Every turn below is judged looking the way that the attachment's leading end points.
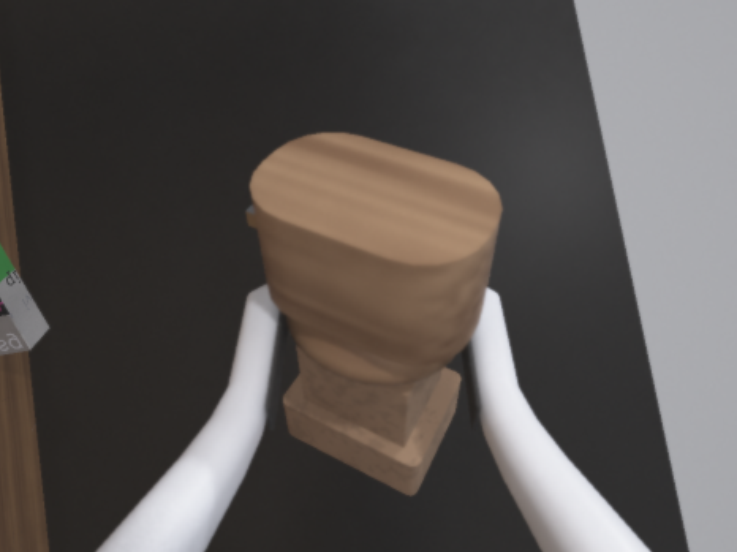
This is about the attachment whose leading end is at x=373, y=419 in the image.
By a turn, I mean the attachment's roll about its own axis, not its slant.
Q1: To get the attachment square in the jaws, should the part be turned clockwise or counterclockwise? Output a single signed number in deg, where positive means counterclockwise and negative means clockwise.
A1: 28

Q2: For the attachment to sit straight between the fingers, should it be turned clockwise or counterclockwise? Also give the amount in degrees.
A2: Counterclockwise, 28°
